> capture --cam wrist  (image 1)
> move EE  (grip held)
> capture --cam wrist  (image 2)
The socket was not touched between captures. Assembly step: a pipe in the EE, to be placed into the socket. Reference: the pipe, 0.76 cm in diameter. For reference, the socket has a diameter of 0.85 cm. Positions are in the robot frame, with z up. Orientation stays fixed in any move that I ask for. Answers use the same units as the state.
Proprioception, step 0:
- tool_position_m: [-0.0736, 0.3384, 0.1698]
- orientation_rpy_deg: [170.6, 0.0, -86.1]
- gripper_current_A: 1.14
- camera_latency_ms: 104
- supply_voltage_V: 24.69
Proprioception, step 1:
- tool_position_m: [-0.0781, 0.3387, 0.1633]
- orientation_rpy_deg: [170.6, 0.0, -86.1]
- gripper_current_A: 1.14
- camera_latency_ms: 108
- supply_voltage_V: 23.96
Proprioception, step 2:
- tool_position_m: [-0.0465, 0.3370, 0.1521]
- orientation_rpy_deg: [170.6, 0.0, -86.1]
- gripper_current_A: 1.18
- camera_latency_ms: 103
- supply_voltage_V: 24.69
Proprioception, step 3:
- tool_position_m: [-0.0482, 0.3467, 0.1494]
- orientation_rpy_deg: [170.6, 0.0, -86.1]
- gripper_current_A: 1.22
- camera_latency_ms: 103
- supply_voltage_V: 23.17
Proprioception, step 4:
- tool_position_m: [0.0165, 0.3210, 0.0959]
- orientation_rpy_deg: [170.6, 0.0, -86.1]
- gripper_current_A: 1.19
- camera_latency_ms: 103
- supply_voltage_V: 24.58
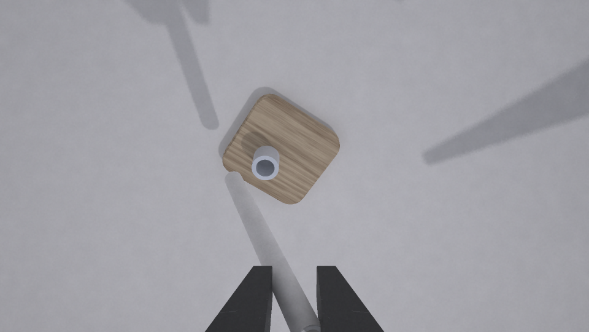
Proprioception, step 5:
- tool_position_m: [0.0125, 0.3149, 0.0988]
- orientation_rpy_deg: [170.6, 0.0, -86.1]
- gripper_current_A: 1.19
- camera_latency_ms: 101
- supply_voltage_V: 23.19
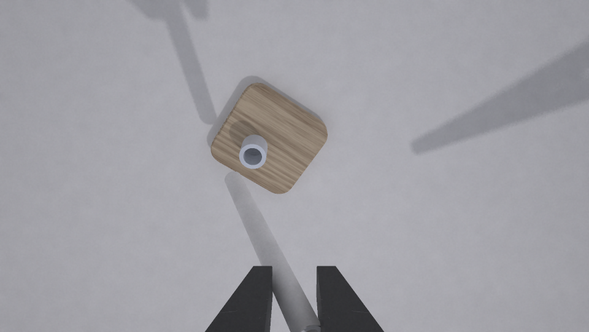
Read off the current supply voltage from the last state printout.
23.19 V
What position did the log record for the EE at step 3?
[-0.0482, 0.3467, 0.1494]
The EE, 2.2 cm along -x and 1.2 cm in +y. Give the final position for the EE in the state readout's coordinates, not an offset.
[-0.0095, 0.3269, 0.0988]
